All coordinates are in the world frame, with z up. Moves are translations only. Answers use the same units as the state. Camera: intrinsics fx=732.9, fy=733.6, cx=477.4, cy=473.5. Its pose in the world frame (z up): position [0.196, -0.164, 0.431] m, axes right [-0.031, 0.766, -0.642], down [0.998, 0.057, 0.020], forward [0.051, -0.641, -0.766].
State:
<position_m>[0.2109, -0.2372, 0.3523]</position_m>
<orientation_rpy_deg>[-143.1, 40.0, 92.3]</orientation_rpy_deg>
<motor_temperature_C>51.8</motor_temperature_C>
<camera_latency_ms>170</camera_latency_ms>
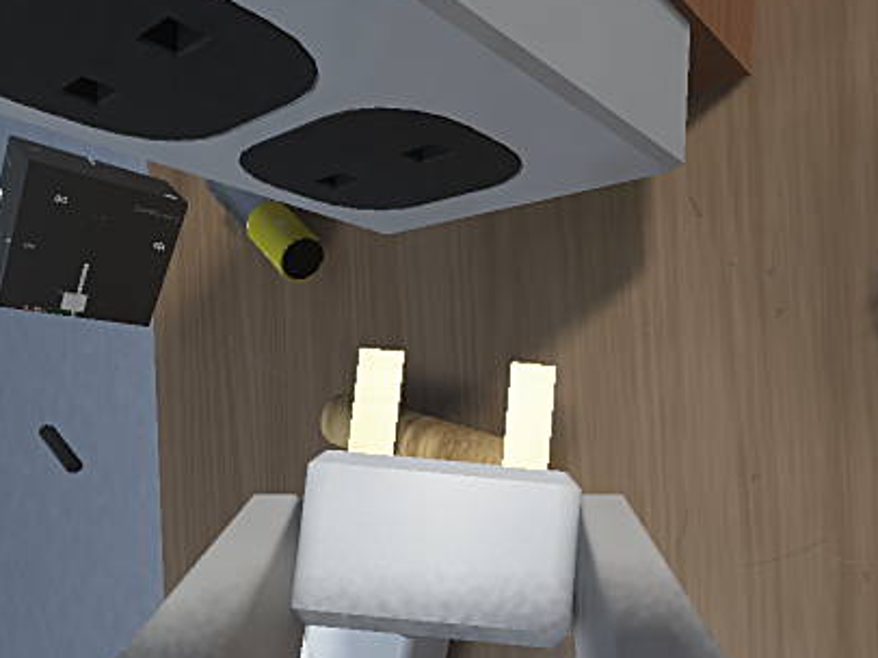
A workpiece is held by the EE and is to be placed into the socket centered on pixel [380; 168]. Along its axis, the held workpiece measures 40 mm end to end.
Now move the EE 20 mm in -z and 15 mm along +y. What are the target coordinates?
[0.2109, -0.2222, 0.3323]
